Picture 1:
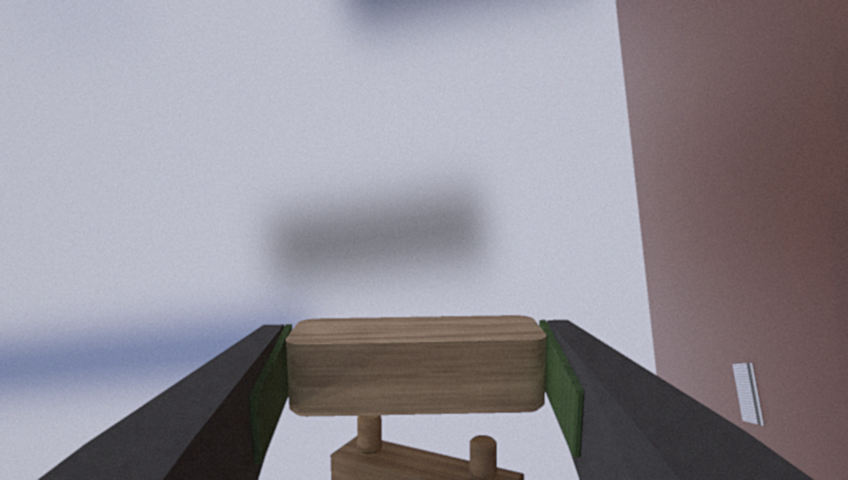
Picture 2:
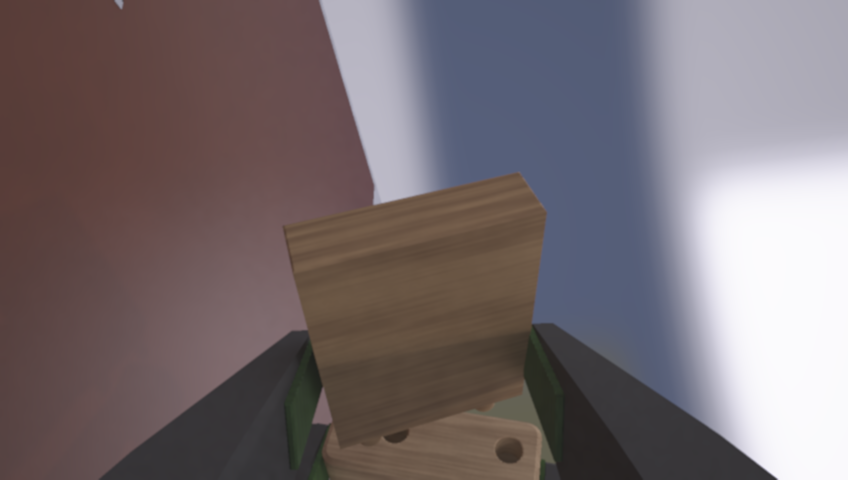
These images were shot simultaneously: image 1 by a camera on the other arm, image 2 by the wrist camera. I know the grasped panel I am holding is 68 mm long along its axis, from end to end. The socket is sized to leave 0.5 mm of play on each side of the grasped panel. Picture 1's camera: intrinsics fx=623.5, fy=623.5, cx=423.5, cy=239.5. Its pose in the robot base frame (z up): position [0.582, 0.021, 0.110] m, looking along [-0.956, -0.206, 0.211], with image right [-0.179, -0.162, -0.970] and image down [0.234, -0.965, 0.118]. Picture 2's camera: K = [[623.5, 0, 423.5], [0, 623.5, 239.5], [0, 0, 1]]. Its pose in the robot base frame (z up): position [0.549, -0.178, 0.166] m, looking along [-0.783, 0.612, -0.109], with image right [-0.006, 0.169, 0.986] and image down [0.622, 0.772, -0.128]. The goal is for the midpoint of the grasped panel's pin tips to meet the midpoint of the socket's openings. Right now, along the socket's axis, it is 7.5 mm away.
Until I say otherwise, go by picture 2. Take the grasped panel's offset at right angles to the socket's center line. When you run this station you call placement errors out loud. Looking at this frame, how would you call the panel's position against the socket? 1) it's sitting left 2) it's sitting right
1

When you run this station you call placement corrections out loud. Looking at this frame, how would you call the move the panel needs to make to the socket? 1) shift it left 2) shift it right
2

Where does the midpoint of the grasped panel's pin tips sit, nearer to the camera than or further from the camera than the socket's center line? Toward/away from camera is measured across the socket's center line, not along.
Further

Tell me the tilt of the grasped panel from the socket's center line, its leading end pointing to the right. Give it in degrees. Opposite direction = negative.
0.0

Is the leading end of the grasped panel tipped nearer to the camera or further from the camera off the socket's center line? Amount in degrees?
0.0 degrees

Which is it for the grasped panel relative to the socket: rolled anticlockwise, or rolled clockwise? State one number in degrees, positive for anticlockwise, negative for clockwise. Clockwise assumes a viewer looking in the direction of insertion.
28.7

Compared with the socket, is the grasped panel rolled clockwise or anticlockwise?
Anticlockwise

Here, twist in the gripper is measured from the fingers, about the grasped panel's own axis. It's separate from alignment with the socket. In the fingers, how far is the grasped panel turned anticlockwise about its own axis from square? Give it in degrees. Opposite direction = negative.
15.8
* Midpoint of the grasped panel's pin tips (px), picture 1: (423, 426)
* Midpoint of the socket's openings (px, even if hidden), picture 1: (396, 396)
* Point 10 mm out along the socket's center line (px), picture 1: (397, 438)
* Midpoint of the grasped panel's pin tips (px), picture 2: (427, 419)
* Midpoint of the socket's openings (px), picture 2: (451, 440)
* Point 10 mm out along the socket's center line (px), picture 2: (450, 419)
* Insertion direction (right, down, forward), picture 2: [0.04, 0.71, 0.70]
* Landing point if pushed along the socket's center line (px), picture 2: (428, 434)
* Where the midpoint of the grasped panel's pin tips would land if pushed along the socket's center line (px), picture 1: (422, 395)
